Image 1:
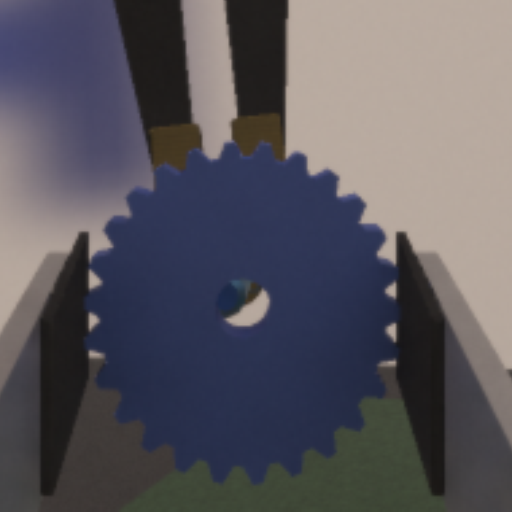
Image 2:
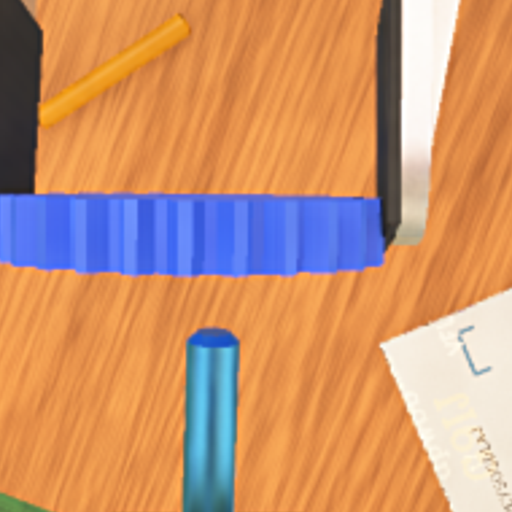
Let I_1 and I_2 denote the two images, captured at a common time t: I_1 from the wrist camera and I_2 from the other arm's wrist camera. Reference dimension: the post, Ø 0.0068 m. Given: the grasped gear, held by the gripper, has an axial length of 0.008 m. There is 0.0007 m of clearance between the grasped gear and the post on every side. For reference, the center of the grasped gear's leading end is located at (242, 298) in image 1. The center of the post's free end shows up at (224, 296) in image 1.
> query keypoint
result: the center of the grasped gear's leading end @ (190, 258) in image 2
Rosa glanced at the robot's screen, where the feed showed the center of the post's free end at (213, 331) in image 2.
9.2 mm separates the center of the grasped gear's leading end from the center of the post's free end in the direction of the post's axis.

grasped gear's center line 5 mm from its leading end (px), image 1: (242, 304)
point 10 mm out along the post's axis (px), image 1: (221, 301)
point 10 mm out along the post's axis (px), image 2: (216, 253)
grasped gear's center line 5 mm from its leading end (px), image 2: (190, 218)
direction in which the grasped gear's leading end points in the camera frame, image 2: [-0.01, 1.00, 0.06]
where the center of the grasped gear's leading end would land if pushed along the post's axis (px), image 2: (188, 331)
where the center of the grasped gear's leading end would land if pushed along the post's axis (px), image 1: (244, 293)
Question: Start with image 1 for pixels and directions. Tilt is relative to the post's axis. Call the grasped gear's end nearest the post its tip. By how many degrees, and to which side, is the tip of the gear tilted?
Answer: 2° to the left
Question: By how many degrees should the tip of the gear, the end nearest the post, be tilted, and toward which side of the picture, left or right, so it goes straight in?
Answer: 2° to the right
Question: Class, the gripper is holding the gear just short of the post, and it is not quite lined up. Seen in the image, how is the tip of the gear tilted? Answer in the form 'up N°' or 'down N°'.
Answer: up 6°
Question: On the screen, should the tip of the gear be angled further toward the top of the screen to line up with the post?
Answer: No
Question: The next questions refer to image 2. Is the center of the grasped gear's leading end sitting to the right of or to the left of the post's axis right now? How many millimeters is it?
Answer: left, 3 mm
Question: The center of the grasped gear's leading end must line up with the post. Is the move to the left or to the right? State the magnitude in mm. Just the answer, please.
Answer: right, 3 mm
